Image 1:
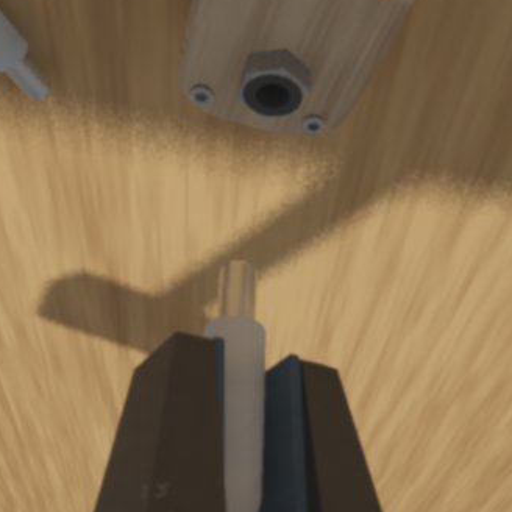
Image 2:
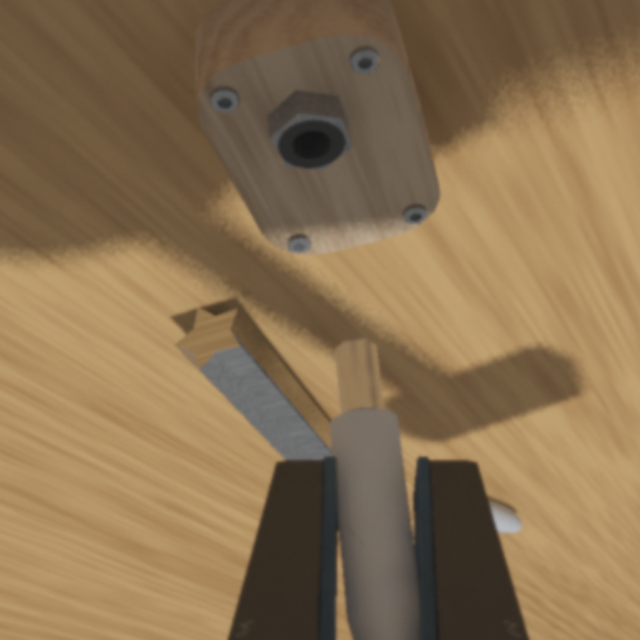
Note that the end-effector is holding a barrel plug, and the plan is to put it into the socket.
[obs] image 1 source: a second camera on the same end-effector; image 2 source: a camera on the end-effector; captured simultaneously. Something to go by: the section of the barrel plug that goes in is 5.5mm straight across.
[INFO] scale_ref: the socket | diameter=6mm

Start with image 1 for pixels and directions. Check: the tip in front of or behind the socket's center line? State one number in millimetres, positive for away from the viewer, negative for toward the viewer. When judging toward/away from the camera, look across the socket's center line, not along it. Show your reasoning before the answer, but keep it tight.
Image 1: tip at (239, 268), socket at (272, 95)
Image 2: tip at (355, 344), socket at (311, 144)
Let g be the gap along the axis, d the offset away from image 1's camera, and s the offset to the right in image 1
s ≈ -2.1 mm
In image 1 it looks 25.5 mm out along the axis: 0.72 g + 0.69 d + 0.01 s = 25.5
In image 2 it looks 26.1 mm out along the axis: 0.72 g - 0.64 d + 0.27 s = 26.1
Solving: g = 36.3 mm, d = -0.9 mm
Answer: -0.9
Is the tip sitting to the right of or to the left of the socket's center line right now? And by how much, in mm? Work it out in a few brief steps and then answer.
Tip at (239, 268), socket at (272, 95)
Gap along the axis ≈ 36.3 mm
Pushed straight in, it lands at (261, 91)
Its miss has a component of 11.9 px to the left
Scale that way ≈ 5.81 px/mm
Offset = 11.9 / 5.81 = 2.0 mm
Answer: 2.0 mm left
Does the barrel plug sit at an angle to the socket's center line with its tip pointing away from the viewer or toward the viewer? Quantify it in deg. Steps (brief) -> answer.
Tip at (239, 268)
30 mm back along its center line: (227, 461)
If it were straight, that would be at (214, 466)
The difference has a component of 5.1 px toward the viewer
At about 2.85 px/mm, that's 5.1 / 2.85 = 1.8 mm
Its rear end leans asin(1.8 / 30) = 3° that way, so its tip points away from the viewer
Answer: 3 deg away
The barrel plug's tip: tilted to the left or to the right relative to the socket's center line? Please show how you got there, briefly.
Tip at (239, 268)
30 mm back along its center line: (227, 461)
If it were straight, that would be at (214, 466)
The difference has a component of 12.9 px to the right
At about 7.93 px/mm, that's 12.9 / 7.93 = 1.6 mm
Its rear end leans asin(1.6 / 30) = 3° that way, so its tip points to the left
Answer: left
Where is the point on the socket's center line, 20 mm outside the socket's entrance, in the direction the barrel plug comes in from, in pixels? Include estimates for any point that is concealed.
(262, 186)
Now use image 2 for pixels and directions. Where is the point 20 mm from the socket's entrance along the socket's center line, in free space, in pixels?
(325, 248)
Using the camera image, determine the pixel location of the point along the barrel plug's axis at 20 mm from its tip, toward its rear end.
(371, 491)
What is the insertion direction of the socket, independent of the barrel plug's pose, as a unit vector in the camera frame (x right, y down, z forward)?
[-0.13, -0.82, 0.55]
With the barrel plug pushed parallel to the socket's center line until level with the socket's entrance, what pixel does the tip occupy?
(326, 143)
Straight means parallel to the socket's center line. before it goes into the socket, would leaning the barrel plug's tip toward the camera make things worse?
yes
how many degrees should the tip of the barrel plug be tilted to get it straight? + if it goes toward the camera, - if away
-4°
